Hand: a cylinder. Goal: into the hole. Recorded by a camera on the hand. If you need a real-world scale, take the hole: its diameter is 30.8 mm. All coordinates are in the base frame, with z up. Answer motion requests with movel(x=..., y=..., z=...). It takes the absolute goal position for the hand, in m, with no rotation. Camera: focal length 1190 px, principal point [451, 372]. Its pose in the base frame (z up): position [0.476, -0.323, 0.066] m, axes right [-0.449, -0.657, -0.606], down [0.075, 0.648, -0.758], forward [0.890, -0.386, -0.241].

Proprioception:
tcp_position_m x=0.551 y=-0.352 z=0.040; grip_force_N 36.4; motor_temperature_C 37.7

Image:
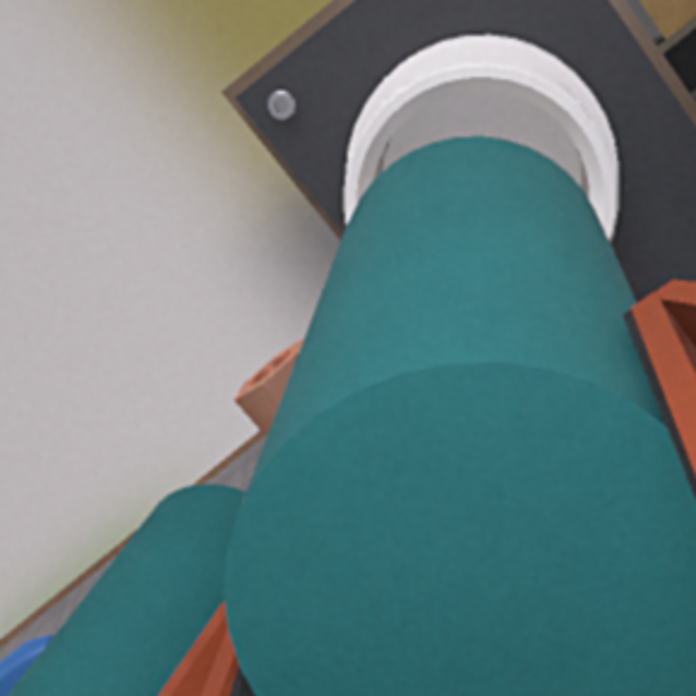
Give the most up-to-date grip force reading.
36.4 N
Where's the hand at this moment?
x=0.551 y=-0.352 z=0.040
